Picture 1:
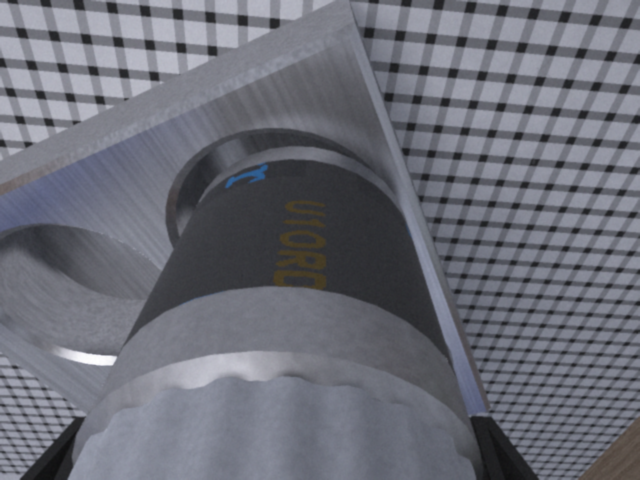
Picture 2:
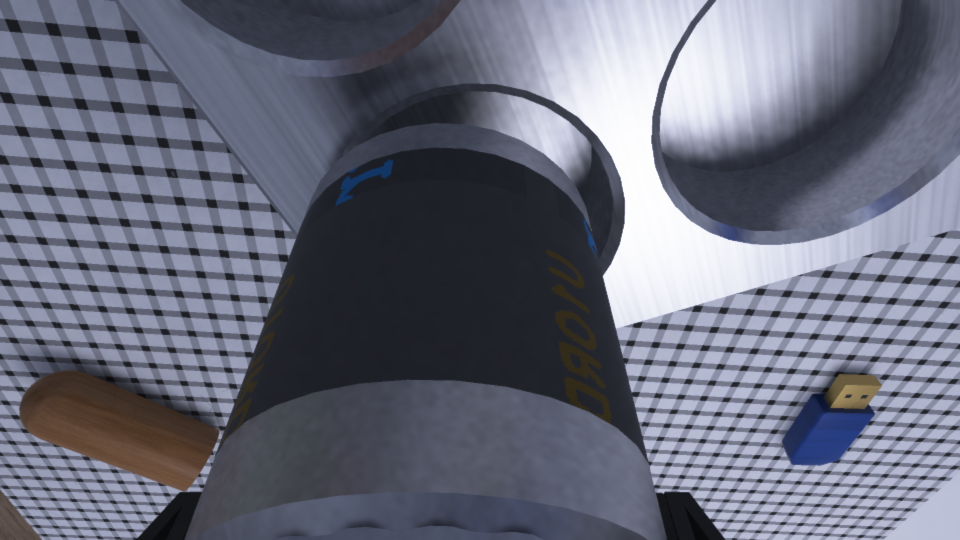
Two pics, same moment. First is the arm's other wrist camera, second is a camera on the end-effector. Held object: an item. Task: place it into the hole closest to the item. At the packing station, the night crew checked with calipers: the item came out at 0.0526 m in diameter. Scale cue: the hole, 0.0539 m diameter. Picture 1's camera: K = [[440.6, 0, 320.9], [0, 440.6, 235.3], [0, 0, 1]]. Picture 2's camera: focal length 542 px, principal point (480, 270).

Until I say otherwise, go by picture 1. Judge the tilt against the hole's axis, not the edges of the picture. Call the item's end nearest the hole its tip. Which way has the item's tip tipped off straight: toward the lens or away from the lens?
Away from the lens, by 6°.
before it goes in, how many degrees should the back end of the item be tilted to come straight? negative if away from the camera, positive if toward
-6°
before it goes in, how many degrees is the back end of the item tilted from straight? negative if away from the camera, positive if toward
+6°
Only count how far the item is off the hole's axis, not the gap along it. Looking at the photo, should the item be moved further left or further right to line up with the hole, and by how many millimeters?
Further left, 5.1 mm
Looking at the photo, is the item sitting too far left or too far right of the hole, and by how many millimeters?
Too far right, 5.1 mm
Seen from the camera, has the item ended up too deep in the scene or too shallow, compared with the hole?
Too shallow
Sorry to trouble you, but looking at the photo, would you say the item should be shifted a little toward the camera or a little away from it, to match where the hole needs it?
away
